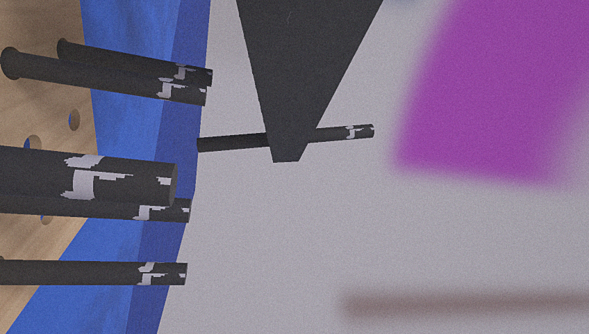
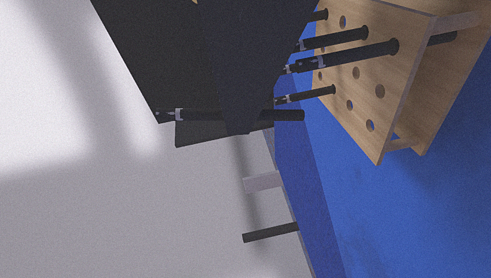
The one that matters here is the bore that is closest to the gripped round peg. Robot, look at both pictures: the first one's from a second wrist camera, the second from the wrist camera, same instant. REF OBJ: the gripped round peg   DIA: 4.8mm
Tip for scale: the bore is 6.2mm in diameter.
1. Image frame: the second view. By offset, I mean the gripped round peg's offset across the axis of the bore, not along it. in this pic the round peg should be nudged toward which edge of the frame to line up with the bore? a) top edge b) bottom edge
a

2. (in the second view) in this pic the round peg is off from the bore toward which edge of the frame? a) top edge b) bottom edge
b

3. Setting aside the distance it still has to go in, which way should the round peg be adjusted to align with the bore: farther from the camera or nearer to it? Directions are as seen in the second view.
Nearer

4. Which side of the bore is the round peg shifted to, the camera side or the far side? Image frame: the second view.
The far side, 1.7 mm.

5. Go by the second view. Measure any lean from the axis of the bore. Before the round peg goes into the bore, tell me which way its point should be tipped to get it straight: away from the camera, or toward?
Toward

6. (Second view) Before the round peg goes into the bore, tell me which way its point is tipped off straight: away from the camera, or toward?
Away

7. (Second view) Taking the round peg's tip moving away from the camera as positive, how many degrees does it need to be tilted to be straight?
-8°

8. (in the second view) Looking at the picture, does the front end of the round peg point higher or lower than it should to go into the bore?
lower

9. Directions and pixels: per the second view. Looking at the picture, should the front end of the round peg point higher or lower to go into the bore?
higher
